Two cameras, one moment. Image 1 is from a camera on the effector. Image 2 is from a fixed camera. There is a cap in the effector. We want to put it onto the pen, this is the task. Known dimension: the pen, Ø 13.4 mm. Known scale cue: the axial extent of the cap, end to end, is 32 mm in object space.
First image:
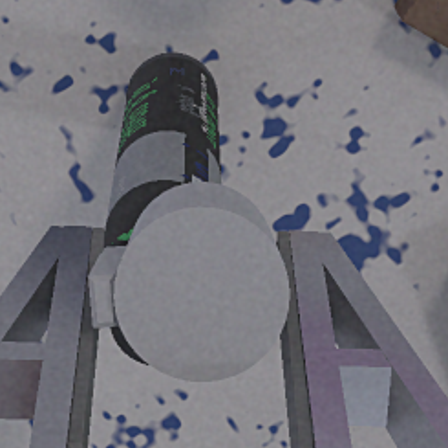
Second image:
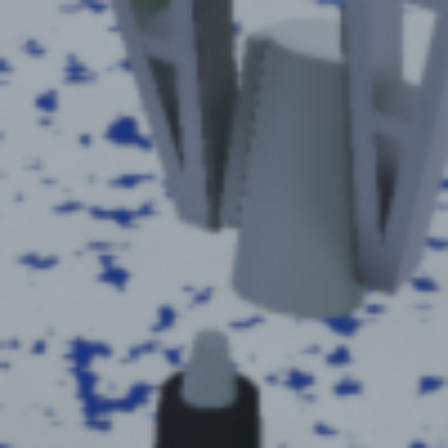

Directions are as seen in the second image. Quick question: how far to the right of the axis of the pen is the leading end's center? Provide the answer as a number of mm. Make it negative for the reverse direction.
9.9
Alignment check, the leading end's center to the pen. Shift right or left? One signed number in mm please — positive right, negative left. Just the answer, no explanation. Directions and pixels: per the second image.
-9.9
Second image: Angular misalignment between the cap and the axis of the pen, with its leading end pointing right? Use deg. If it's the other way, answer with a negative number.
-6
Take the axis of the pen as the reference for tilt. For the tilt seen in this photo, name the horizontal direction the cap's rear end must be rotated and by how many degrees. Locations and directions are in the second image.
Left, 6°
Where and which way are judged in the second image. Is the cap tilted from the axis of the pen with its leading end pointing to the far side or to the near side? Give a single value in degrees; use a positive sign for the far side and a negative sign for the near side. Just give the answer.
-11
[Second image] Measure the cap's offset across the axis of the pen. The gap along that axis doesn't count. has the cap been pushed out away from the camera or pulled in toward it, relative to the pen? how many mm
pushed out away from the camera, 7.7 mm
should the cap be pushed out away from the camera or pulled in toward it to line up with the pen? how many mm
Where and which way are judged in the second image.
pulled in toward the camera, 7.7 mm
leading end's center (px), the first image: [201, 254]
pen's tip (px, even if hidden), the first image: [158, 344]
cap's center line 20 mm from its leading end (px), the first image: [201, 277]
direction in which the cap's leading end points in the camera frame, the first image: [0.01, -0.09, 1.00]
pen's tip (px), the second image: [211, 337]
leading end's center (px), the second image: [297, 294]
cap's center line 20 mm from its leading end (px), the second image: [320, 135]
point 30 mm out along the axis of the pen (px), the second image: [219, 115]
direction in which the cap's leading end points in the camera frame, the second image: [-0.13, 0.96, 0.27]
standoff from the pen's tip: 1.8 mm
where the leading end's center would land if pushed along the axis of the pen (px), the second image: [296, 307]
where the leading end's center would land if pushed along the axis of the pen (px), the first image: [201, 248]
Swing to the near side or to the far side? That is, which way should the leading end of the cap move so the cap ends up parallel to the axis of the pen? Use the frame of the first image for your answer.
near side
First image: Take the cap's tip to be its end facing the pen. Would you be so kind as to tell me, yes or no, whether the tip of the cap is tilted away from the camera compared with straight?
Yes
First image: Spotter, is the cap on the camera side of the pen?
Yes
